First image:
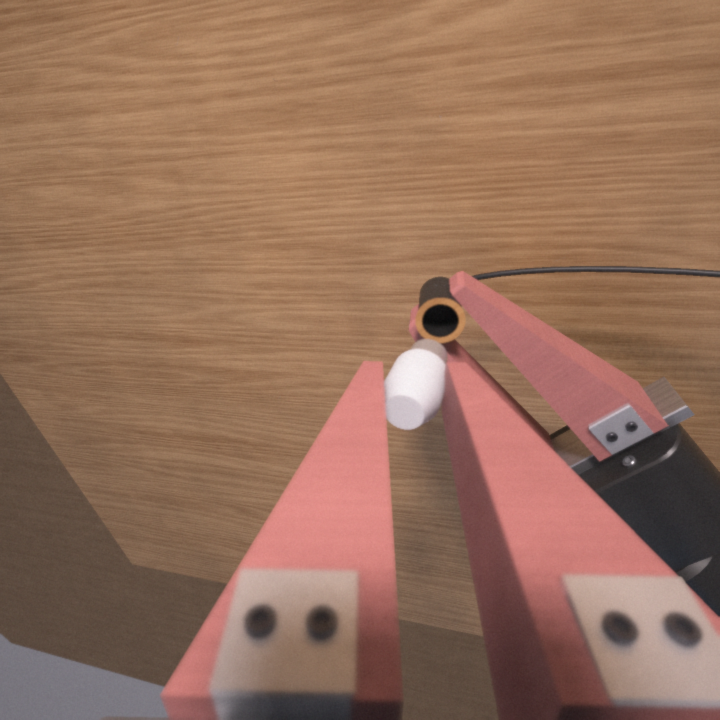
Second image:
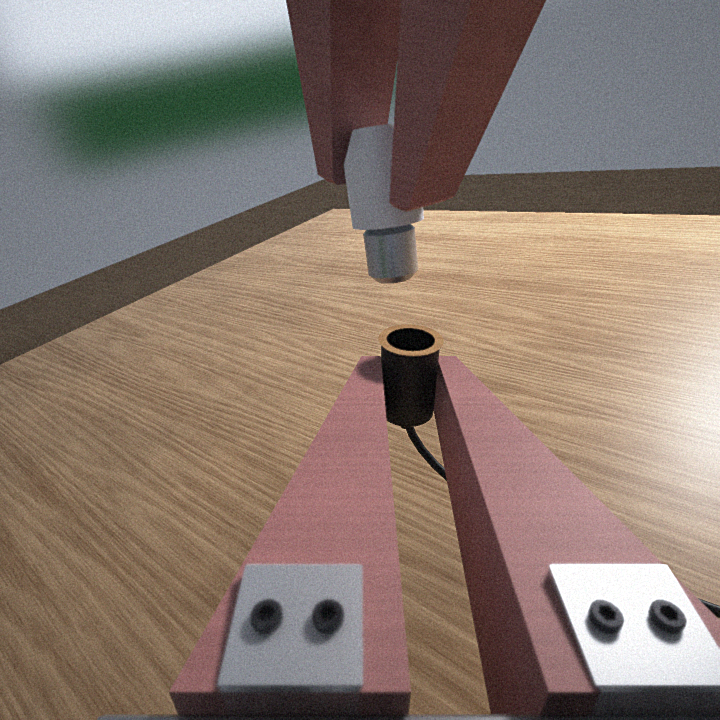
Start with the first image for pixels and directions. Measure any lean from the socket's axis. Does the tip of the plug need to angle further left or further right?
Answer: Further left

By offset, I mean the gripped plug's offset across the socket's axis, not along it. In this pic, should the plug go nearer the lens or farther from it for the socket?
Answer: Nearer

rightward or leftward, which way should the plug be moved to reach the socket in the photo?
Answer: rightward

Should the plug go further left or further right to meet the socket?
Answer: right
